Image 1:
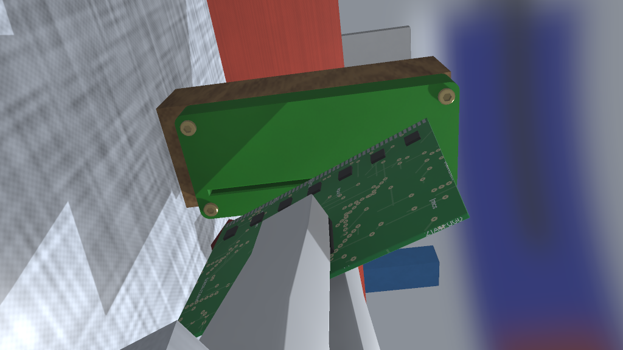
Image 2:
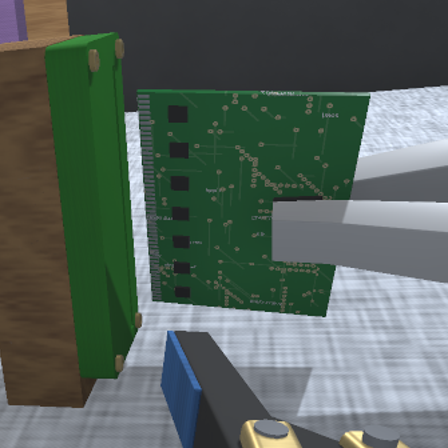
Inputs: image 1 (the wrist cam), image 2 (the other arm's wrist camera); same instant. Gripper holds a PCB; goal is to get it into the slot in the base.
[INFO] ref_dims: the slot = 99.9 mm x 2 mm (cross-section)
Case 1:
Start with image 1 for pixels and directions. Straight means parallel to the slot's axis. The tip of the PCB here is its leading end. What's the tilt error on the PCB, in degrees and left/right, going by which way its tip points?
5° right

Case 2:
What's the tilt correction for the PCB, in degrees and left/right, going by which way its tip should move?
5° left

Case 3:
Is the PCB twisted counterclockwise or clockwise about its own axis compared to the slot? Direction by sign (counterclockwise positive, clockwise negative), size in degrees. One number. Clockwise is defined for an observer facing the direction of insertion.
25

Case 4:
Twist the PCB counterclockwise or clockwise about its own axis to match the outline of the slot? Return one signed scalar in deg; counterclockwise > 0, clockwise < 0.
-25

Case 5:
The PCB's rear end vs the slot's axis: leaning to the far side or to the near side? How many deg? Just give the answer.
1 deg to the near side

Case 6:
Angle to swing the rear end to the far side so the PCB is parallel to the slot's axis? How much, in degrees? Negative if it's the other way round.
1

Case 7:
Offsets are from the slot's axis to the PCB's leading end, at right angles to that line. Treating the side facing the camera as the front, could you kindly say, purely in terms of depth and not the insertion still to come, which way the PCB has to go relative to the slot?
Toward the back

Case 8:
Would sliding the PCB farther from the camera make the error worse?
No
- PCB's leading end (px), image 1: (318, 177)
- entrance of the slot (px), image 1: (319, 180)
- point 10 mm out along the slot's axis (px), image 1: (319, 191)
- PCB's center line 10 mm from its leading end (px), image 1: (316, 188)
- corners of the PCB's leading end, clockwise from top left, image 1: (229, 222), (420, 120), (422, 124), (231, 224)
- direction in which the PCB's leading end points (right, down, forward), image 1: [0.09, -0.45, 0.89]
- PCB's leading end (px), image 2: (145, 209)
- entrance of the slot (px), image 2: (123, 206)
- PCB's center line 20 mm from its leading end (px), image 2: (200, 213)
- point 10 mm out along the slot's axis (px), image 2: (149, 205)
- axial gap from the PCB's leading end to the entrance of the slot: 9.6 mm
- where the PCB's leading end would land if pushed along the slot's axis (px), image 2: (120, 210)
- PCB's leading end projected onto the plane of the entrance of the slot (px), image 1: (318, 166)
